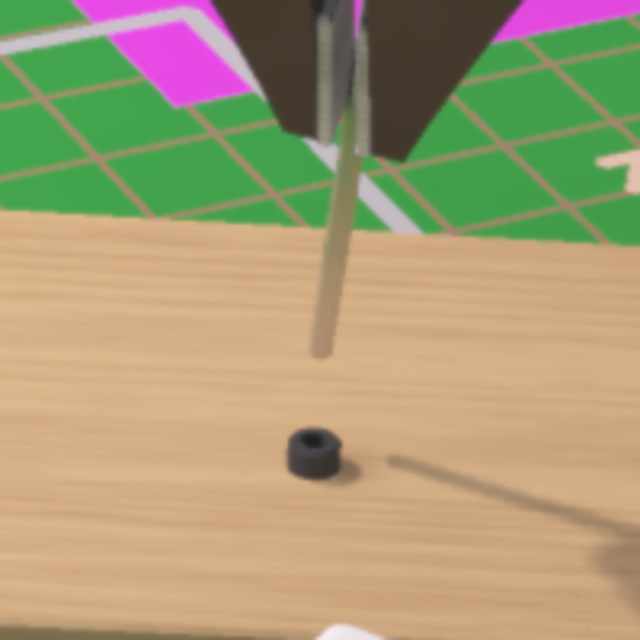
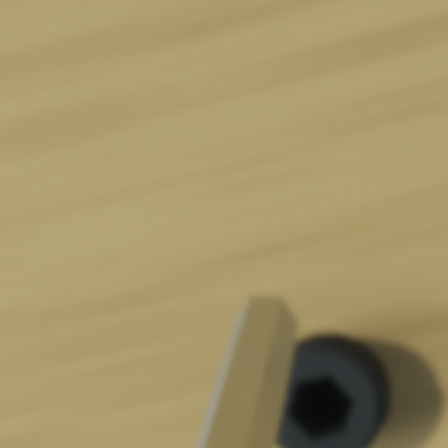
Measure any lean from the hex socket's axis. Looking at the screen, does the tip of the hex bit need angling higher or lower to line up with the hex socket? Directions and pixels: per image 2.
Lower
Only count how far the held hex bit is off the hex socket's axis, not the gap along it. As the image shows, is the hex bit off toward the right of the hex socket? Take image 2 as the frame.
No
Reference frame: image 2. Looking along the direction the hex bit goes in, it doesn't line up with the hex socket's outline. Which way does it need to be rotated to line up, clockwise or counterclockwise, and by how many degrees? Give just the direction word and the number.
counterclockwise 14
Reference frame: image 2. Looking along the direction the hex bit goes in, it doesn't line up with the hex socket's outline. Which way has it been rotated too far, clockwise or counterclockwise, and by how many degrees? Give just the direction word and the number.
clockwise 14
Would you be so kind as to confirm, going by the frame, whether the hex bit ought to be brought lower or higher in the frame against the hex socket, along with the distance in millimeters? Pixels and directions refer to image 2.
Lower, 5.8 mm
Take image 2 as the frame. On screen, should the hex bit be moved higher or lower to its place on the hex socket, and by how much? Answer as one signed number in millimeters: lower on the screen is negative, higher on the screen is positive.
-5.8 mm
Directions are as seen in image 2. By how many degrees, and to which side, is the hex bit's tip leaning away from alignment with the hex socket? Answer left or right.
5 degrees, left
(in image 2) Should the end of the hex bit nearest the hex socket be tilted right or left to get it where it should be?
right
